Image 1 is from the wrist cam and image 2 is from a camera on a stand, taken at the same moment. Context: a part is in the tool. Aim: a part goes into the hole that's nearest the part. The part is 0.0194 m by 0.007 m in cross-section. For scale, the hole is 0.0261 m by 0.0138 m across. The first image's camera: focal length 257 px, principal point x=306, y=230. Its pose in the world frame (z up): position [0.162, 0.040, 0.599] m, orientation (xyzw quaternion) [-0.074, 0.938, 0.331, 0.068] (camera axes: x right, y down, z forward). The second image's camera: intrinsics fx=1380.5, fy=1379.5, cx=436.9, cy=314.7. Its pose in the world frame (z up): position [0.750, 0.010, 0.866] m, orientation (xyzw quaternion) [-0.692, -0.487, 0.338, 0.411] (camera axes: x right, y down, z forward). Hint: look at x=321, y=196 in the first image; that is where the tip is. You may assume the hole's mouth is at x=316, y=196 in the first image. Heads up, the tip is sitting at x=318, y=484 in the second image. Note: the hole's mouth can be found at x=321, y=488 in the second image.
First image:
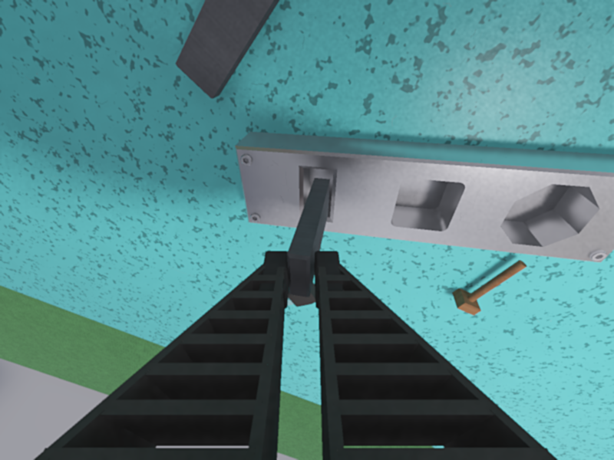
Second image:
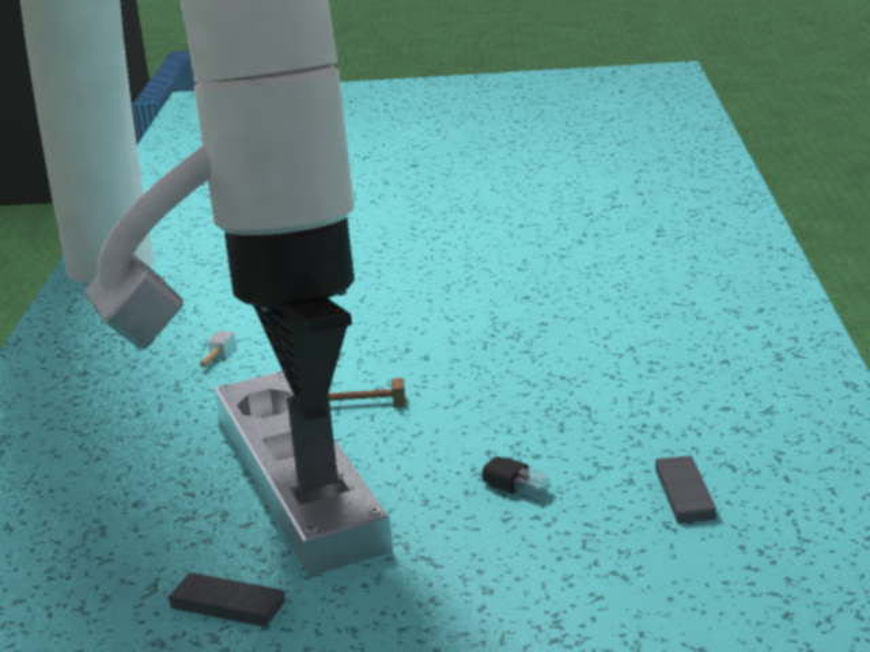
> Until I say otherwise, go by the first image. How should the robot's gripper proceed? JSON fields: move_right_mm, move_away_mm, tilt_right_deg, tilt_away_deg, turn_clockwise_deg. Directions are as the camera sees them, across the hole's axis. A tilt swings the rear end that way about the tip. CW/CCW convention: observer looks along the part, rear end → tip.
{"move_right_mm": -2.2, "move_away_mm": 1.3, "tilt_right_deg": 1, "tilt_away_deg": 0, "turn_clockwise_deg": 0}

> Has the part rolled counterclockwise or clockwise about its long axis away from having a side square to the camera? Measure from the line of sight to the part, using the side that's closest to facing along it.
counterclockwise
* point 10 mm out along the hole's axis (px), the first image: x=313, y=207
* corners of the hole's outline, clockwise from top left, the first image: x=302, y=169, x=333, y=171, x=329, y=219, x=302, y=216
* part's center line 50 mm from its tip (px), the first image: x=299, y=275
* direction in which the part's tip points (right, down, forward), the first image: [0.19, -0.61, 0.77]
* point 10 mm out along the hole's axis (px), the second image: x=319, y=471
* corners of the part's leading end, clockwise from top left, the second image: x=300, y=486, x=333, y=477, x=336, y=482, x=303, y=492
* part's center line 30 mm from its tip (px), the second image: x=312, y=433
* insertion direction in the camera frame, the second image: [0.07, 0.90, 0.43]
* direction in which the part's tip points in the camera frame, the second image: [0.06, 0.89, 0.44]
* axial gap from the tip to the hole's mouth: 1.2 mm
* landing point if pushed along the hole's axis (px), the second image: x=318, y=486
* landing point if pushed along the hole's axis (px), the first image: x=322, y=194

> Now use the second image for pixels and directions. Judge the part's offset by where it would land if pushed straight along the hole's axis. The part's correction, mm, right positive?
1.5 mm

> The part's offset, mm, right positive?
-1.5 mm

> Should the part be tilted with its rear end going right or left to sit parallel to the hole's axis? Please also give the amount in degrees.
0°
